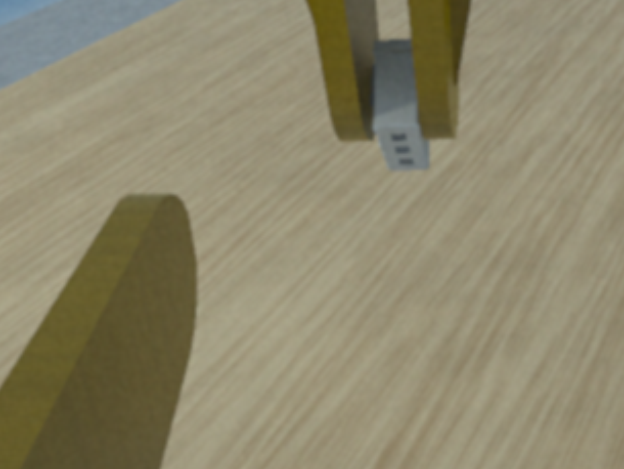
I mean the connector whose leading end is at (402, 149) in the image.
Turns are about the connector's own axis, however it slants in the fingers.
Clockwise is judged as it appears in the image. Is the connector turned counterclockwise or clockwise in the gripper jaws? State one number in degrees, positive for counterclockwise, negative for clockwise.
0
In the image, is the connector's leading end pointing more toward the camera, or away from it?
Toward
